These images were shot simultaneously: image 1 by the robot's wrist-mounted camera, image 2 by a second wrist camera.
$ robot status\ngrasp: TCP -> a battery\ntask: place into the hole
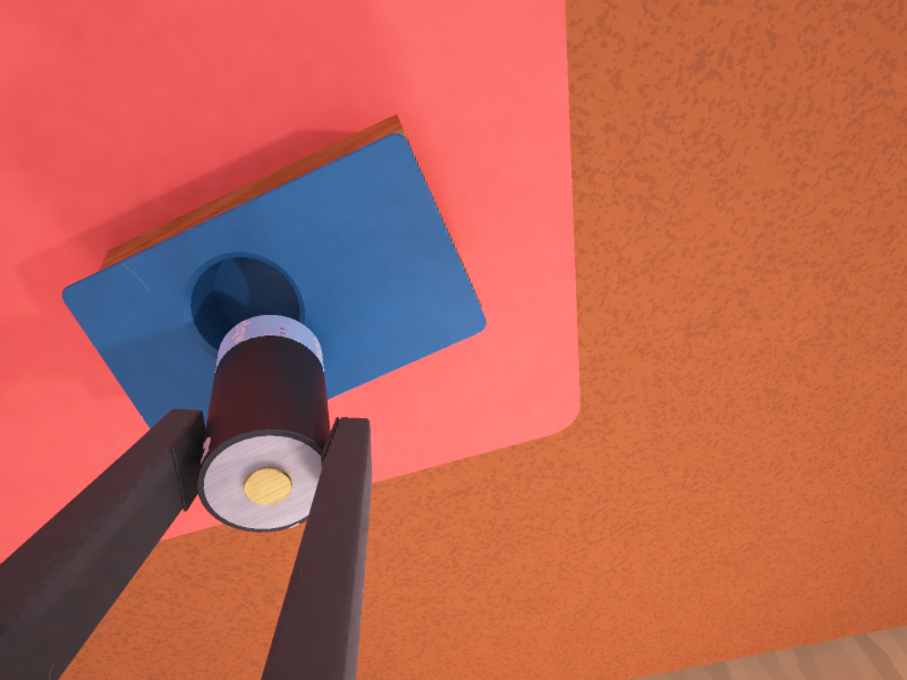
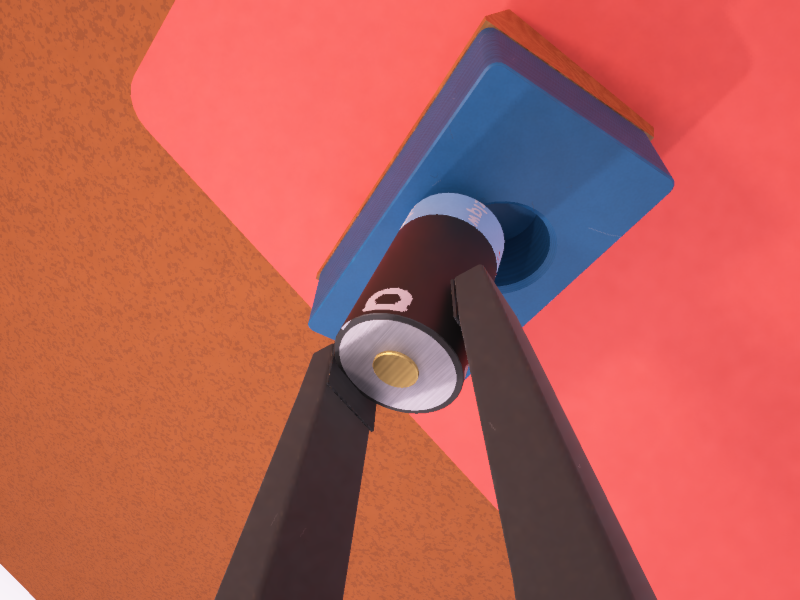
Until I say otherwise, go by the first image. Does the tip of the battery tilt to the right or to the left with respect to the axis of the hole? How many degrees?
Left, 10°

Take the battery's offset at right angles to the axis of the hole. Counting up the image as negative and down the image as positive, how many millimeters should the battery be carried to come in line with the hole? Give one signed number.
-15.2 mm

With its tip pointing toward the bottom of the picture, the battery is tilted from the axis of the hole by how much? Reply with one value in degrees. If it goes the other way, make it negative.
-11

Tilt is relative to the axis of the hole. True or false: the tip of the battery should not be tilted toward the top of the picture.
True
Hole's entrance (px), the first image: (244, 311)
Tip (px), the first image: (271, 359)
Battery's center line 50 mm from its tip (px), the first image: (268, 455)
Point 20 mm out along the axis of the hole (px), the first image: (227, 329)
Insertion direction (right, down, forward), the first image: [-0.07, -0.31, 0.95]
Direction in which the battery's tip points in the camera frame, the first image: [-0.23, -0.48, 0.85]
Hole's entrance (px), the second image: (497, 251)
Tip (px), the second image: (453, 238)
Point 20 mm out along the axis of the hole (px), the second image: (502, 290)
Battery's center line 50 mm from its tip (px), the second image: (409, 338)
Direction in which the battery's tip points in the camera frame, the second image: [0.30, -0.59, 0.75]
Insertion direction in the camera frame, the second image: [0.05, -0.67, 0.74]
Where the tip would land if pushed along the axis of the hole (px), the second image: (453, 231)
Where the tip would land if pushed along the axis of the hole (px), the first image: (274, 354)
